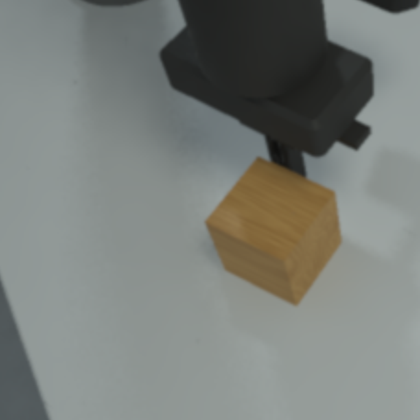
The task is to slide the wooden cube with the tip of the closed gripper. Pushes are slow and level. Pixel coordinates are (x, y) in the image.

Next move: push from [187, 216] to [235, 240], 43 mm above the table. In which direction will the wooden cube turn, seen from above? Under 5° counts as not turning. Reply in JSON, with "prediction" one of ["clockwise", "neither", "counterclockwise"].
{"prediction": "counterclockwise"}

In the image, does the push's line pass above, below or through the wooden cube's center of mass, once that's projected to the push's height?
Below it

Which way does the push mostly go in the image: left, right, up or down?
right
